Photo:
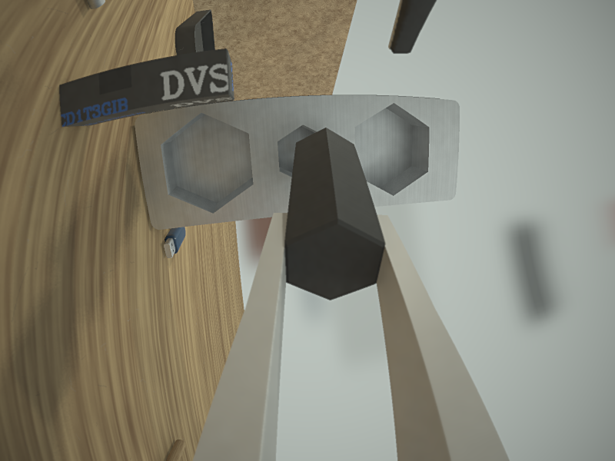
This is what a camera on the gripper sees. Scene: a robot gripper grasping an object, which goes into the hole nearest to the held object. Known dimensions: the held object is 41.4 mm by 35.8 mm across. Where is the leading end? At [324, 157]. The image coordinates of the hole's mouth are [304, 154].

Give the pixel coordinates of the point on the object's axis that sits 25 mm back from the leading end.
[326, 175]
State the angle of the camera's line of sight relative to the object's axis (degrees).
24
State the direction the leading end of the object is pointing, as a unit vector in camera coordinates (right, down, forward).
[0.01, -0.60, 0.80]
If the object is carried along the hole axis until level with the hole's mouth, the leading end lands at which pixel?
[317, 153]
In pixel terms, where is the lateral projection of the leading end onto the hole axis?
[309, 158]
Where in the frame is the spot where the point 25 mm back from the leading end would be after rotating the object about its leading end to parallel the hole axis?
[334, 163]
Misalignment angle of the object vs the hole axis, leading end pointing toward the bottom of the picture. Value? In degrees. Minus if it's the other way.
-16
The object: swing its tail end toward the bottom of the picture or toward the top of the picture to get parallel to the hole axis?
Up
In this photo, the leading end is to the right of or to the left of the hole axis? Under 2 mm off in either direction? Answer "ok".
Right
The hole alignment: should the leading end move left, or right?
Left
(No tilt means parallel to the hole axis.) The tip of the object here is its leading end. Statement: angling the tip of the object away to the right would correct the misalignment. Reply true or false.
false
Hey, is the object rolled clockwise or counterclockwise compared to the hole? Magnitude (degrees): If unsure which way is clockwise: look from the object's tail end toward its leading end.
2° clockwise
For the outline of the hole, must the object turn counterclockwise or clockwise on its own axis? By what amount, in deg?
2° counterclockwise
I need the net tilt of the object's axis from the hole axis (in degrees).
19
